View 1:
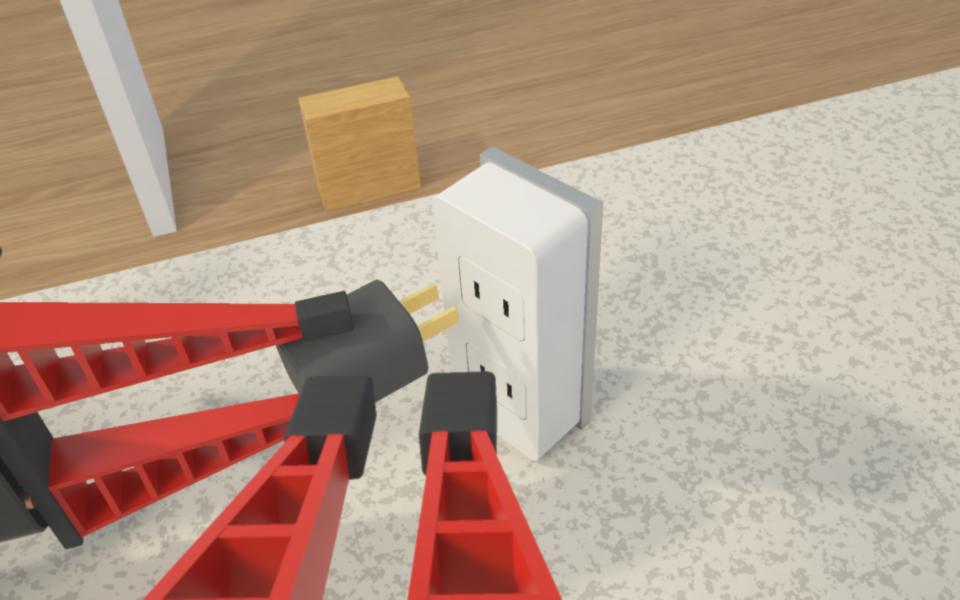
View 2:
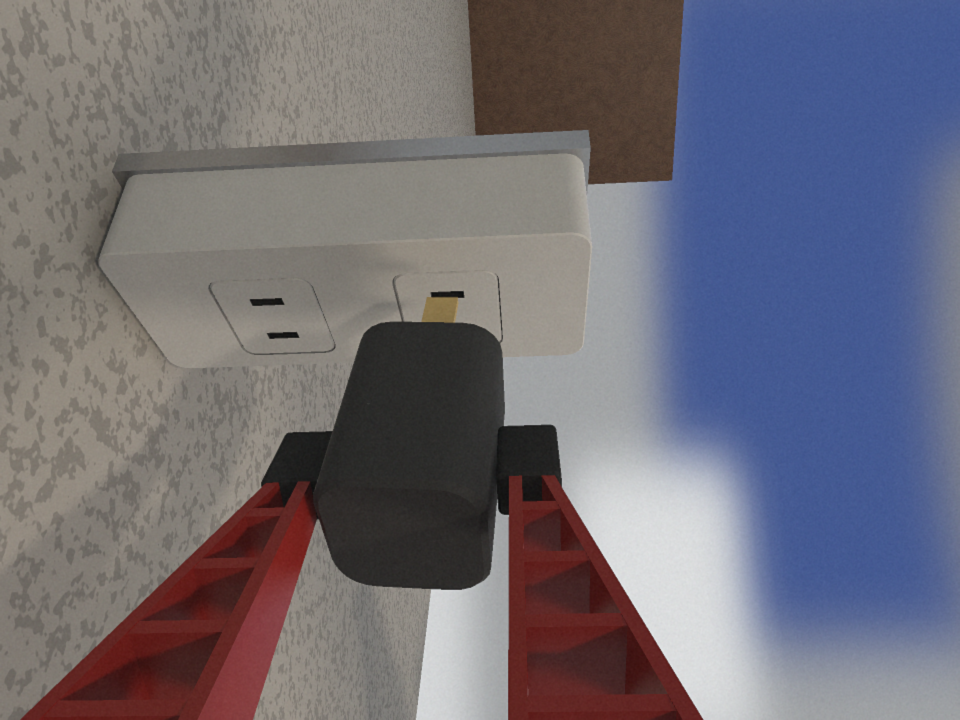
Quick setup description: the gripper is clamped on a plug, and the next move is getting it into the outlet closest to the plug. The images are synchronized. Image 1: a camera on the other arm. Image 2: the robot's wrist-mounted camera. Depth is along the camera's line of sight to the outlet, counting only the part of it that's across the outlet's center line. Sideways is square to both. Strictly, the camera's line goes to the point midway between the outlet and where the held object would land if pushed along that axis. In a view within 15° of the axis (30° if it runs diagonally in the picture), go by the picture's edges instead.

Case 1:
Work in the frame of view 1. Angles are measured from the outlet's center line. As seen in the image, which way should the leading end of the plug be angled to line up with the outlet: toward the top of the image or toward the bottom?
top
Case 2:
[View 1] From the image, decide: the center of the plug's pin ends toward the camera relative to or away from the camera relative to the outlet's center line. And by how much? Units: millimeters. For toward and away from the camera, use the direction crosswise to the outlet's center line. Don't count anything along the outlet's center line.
5.7 mm away
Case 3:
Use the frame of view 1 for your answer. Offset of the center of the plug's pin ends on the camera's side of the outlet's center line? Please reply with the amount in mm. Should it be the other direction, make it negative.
-5.7
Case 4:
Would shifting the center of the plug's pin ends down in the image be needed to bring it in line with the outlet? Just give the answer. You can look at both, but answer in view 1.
Yes
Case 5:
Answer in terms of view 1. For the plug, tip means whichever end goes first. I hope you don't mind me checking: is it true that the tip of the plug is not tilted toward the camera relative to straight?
No
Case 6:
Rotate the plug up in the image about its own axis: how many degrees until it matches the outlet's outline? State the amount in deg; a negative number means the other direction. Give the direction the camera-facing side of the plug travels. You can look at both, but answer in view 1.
0
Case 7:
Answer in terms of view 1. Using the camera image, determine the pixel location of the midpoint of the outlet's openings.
(491, 299)
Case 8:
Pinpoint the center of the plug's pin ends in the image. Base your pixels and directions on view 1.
(447, 301)
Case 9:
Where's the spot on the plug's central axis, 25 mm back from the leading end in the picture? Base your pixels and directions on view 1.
(378, 338)
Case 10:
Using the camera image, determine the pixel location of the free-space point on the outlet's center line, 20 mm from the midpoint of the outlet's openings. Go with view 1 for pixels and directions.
(446, 333)
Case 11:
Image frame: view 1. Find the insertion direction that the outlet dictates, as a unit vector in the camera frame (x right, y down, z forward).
[0.70, -0.52, 0.49]
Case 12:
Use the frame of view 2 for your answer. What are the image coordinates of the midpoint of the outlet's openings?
(450, 312)
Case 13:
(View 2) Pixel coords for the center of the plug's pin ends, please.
(445, 323)
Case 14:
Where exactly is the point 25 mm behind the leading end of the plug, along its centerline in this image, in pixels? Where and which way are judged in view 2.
(428, 410)
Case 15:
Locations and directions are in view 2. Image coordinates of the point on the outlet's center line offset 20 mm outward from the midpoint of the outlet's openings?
(448, 388)
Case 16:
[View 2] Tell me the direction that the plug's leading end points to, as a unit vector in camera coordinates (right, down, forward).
[0.09, -0.68, 0.73]
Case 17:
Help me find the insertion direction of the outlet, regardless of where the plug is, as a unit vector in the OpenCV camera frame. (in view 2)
[0.00, -0.83, 0.55]
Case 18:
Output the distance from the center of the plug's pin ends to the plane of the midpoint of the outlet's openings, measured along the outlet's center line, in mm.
10.1
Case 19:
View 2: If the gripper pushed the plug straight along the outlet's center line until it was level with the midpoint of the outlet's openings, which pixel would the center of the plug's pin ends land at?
(446, 285)
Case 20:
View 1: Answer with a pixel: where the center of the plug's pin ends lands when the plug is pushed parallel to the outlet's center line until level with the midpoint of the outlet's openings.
(469, 285)
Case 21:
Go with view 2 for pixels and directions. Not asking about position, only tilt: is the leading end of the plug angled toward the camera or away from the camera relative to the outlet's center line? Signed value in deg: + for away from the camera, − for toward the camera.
13
